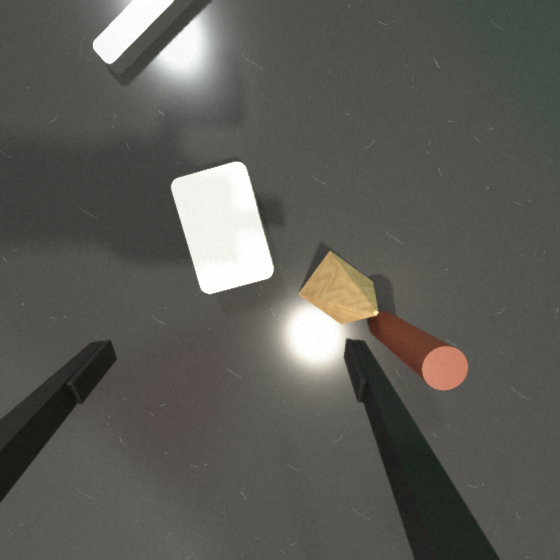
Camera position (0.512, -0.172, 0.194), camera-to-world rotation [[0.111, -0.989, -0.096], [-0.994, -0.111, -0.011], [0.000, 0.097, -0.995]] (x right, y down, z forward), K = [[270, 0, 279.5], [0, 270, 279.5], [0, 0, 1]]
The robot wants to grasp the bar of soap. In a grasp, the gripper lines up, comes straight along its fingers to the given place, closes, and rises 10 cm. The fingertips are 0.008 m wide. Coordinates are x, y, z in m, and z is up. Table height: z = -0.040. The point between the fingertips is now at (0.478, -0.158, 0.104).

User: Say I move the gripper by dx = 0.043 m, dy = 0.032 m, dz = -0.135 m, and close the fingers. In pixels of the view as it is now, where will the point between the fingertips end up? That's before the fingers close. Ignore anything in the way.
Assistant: (226, 236)

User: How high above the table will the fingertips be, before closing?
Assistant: 0.009 m

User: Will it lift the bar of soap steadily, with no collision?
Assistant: Yes.
